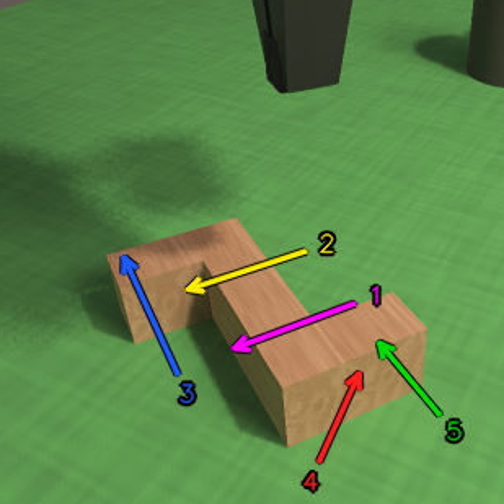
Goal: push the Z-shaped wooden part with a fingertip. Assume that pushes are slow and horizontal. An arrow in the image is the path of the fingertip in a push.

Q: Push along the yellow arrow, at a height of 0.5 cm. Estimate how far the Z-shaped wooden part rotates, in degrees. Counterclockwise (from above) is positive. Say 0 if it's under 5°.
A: 30
